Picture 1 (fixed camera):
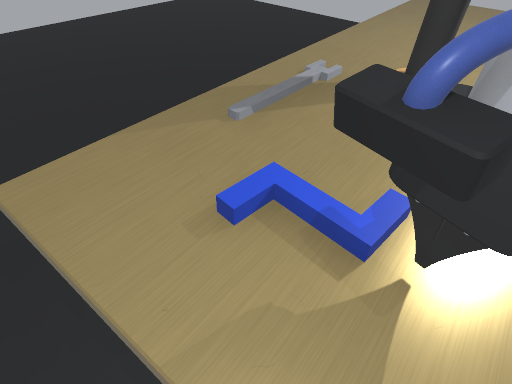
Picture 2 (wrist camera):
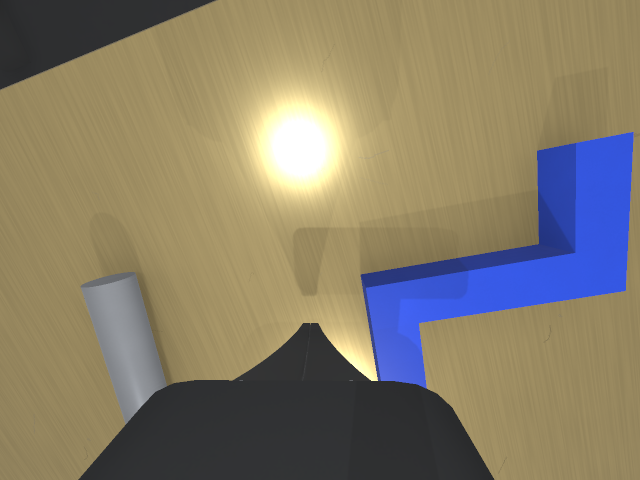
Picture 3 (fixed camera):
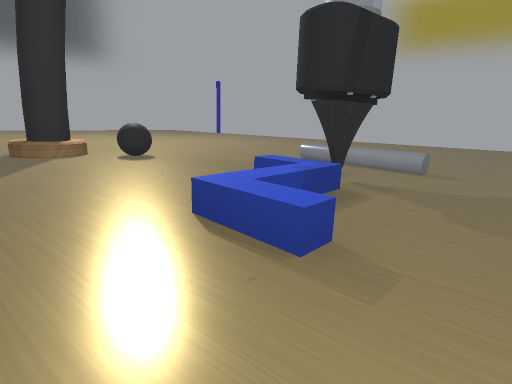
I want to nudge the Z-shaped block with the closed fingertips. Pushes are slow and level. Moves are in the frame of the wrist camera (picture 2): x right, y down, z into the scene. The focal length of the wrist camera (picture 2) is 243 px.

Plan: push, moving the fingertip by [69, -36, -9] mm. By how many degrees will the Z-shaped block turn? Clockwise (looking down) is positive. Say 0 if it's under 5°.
11
